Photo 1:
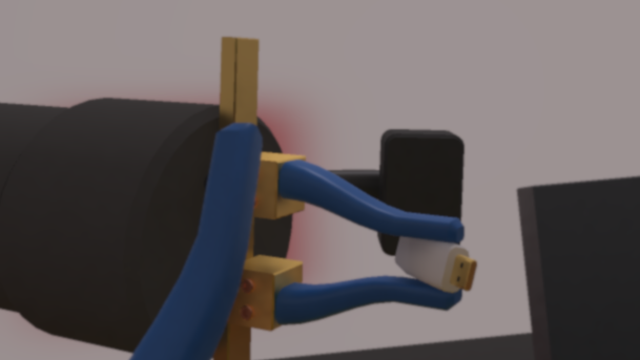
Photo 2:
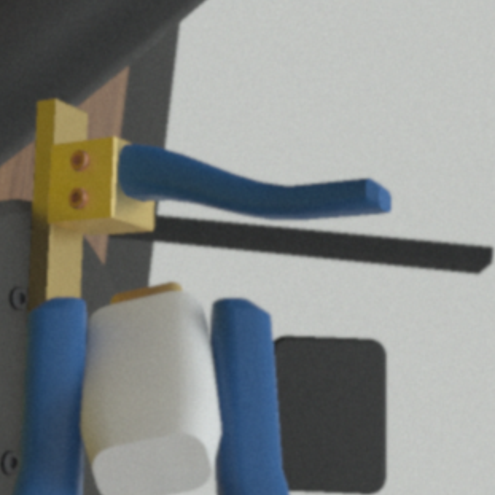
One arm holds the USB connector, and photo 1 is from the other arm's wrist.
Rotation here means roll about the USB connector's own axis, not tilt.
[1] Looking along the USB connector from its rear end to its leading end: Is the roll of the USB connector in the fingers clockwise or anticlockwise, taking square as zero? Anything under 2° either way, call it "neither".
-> Anticlockwise
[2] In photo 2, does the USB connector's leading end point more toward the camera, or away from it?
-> Away
